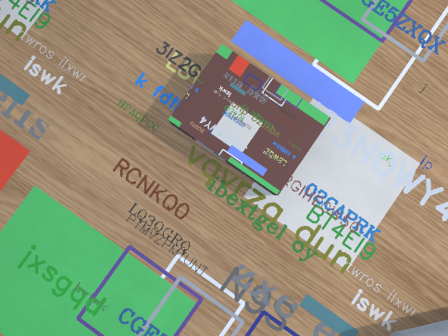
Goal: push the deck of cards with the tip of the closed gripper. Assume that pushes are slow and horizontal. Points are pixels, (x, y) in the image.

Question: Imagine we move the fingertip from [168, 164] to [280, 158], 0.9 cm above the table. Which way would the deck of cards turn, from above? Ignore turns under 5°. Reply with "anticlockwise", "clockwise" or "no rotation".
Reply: anticlockwise
